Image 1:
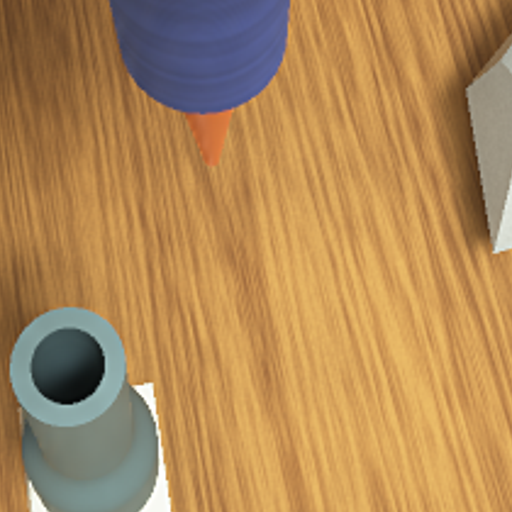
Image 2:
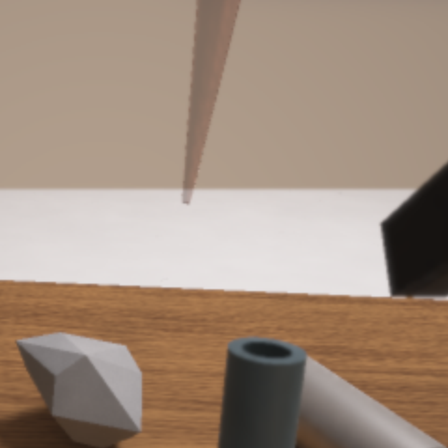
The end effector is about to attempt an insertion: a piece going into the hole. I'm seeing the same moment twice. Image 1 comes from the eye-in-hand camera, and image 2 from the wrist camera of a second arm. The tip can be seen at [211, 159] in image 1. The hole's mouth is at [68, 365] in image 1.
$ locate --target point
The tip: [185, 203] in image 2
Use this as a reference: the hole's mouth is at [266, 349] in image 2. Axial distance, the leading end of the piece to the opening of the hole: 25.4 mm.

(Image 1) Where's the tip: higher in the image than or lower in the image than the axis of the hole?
higher
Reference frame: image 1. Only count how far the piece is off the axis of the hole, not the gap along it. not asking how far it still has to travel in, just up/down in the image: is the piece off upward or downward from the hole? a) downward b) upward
b
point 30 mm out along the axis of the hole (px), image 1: [51, 307]
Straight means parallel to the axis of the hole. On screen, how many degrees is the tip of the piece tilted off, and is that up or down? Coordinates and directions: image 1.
5°, up
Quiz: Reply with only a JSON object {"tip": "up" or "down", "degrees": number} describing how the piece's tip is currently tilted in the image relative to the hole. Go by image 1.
{"tip": "up", "degrees": 5}
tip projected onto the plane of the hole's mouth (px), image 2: [177, 314]
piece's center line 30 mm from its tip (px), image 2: [208, 59]
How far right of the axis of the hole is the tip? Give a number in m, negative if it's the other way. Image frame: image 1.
0.0183
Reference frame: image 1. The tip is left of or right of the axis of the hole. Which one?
right
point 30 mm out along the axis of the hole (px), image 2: [284, 196]
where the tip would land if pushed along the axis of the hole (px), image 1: [207, 222]
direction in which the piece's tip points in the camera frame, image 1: [0.03, 0.43, 0.90]
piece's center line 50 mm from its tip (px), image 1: [201, 17]
